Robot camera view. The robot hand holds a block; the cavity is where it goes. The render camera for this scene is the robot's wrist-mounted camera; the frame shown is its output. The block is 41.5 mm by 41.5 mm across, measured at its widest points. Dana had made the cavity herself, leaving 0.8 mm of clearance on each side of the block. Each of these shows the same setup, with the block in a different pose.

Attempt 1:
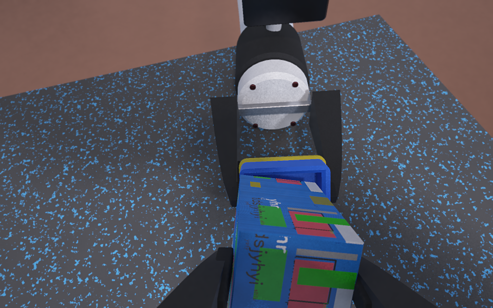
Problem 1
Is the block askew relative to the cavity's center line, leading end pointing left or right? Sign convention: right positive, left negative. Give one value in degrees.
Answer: -3.3
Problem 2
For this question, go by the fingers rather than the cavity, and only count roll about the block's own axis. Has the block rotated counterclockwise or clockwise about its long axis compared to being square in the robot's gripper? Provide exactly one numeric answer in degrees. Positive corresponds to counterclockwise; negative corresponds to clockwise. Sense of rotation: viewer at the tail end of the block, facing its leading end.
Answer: -7.1
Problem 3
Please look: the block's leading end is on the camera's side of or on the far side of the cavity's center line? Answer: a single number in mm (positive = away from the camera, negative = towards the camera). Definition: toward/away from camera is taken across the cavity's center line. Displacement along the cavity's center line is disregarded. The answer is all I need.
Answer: -2.8
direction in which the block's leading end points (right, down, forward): [-0.02, -0.20, 0.98]

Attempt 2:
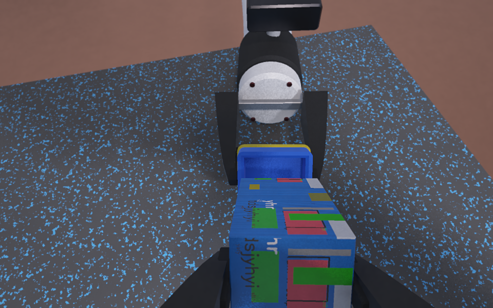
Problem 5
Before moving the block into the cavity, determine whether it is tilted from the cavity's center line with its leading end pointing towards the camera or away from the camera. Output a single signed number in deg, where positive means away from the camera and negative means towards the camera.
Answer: 0.0
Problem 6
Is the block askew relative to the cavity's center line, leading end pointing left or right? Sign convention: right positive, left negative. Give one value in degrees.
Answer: 0.0
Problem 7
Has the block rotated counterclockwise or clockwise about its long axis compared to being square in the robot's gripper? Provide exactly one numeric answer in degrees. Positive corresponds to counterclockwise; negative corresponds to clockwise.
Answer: 0.0
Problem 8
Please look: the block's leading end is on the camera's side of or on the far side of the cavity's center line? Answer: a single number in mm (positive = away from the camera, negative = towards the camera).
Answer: 0.0
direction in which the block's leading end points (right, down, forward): [0.04, -0.20, 0.98]

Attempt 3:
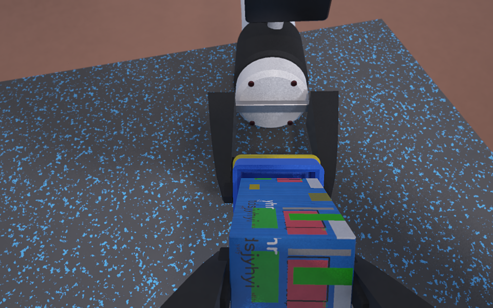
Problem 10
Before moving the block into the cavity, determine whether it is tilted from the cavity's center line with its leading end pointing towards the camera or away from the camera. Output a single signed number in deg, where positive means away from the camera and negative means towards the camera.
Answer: 0.0
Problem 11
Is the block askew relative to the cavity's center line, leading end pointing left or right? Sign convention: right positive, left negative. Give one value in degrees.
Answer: 0.0
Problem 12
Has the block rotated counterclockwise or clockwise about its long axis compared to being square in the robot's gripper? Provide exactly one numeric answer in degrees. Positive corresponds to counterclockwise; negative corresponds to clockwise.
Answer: 0.0
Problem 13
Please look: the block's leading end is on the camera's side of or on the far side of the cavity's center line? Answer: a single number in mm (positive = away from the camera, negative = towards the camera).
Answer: 0.0
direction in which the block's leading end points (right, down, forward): [0.04, -0.20, 0.98]

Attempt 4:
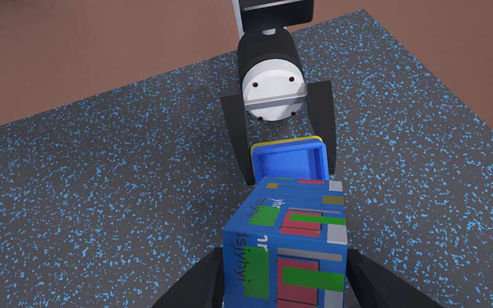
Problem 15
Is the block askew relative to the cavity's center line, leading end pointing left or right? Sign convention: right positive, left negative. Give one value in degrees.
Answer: 12.0
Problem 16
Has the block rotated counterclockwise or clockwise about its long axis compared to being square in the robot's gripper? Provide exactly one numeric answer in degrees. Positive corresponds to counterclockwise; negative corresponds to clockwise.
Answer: 0.0
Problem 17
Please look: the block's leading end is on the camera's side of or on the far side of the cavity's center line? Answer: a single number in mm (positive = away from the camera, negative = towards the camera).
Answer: 2.8
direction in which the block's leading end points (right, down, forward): [0.26, -0.19, 0.95]

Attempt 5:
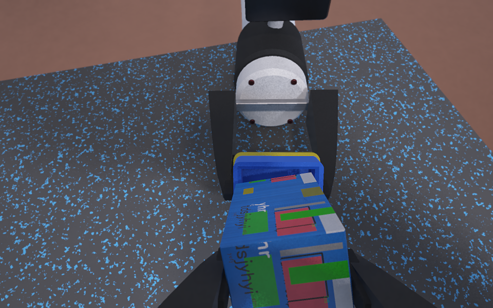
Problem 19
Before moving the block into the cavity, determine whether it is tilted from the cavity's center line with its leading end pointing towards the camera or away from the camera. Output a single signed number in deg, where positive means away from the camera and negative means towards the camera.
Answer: -0.4
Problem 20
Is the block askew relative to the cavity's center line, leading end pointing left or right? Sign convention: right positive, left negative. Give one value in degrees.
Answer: 0.3
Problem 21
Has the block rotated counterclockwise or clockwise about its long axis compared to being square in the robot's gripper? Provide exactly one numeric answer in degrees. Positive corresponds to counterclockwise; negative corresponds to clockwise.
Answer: 9.3
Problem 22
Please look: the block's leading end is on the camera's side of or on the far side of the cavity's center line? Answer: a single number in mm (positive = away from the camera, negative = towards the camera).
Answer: 0.8
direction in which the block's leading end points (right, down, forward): [0.04, -0.21, 0.98]
